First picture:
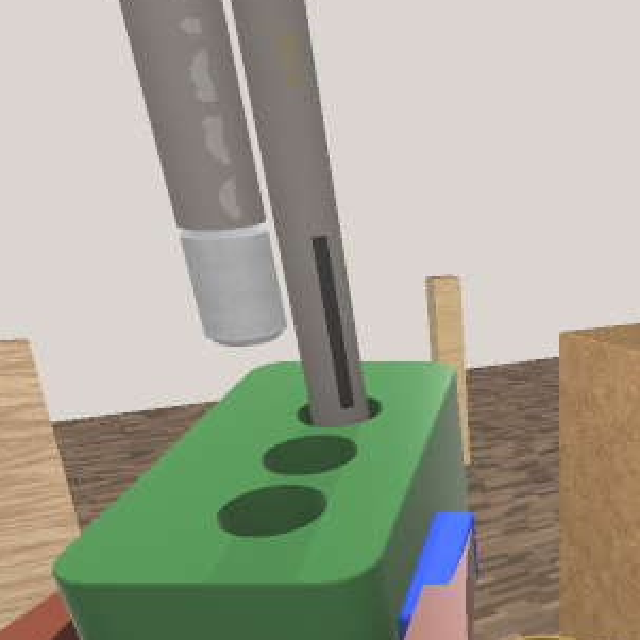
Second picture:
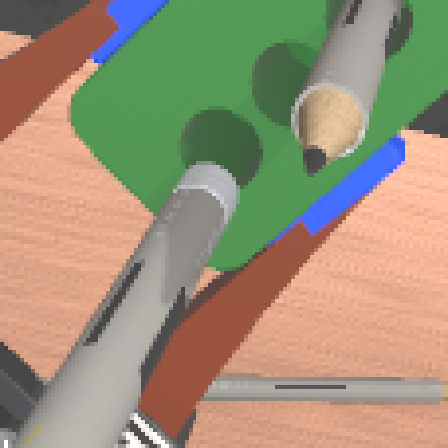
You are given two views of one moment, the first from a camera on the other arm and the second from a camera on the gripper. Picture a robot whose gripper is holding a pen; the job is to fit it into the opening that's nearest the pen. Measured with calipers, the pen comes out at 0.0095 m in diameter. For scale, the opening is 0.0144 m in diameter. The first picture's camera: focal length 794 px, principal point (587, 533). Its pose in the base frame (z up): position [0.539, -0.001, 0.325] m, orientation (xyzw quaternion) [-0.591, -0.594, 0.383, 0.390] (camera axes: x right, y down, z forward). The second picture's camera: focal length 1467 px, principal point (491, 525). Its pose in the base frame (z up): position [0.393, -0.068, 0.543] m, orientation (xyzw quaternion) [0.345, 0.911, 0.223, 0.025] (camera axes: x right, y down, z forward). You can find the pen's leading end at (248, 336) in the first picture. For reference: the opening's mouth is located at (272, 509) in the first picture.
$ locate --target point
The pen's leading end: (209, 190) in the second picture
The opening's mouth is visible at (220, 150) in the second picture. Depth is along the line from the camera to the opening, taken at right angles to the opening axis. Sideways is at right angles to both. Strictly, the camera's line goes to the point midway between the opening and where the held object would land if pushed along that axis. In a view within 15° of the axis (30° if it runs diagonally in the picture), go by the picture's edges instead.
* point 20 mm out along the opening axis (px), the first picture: (239, 367)
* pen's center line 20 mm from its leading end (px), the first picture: (207, 156)
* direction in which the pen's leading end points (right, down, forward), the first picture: [0.00, 0.85, 0.52]
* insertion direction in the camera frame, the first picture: [0.00, 0.85, 0.52]
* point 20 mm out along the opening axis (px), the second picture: (200, 184)
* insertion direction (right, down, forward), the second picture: [0.00, -0.50, 0.87]
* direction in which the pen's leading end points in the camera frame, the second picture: [0.00, -0.50, 0.87]
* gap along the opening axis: 23.4 mm
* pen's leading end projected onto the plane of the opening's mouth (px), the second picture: (232, 150)
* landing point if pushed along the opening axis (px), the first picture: (286, 503)
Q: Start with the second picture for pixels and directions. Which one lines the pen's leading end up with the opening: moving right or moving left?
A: left
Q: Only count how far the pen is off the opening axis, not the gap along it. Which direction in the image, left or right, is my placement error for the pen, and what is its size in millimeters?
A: Right, 1.7 mm
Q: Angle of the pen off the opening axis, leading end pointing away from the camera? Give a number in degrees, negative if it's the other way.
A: 0
